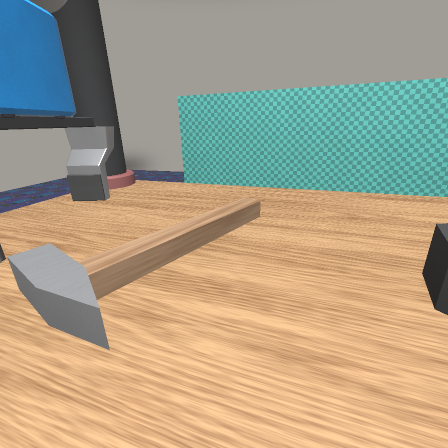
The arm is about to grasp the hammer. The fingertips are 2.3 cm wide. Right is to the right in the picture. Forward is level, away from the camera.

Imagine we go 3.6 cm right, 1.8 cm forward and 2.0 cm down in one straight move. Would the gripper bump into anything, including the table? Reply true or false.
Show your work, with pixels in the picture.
Path of the gripper's tip: [48, 222] to [131, 239]
Height above the table: 4.9 cm to 3.0 cm
Nothing is in the way.
Answer: false
